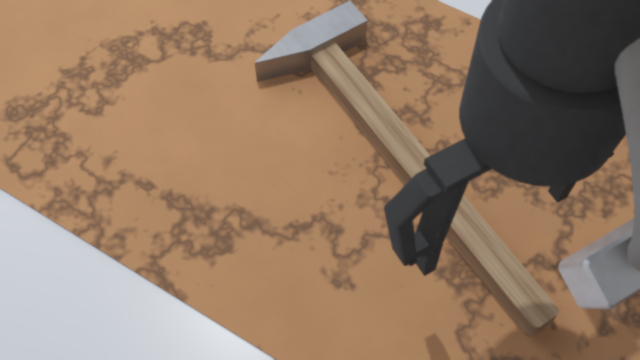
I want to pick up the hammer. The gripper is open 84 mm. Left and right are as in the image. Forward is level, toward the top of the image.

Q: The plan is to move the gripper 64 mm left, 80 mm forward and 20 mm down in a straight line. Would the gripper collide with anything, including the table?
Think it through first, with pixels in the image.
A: Path of the gripper's tip: [493, 229] to [373, 132]
Height above the table: 56 mm to 36 mm
Nothing is in the way.
Answer: No.
